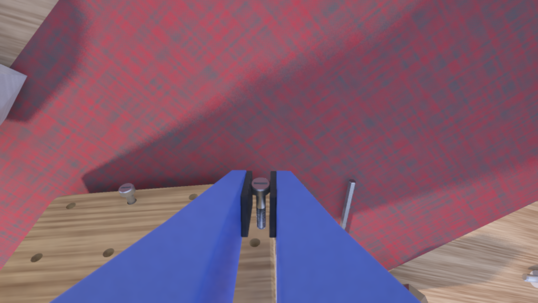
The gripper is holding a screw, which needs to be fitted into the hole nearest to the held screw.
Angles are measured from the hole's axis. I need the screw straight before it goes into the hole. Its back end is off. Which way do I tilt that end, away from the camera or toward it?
Away from the camera.
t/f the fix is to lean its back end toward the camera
false
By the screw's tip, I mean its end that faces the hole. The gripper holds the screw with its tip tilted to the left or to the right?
The tip is tilted to the left.
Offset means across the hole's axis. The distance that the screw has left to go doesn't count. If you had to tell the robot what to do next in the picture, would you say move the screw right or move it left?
I'd say move it left.
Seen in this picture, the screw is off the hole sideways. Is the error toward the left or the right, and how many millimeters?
Toward the right, 4 mm
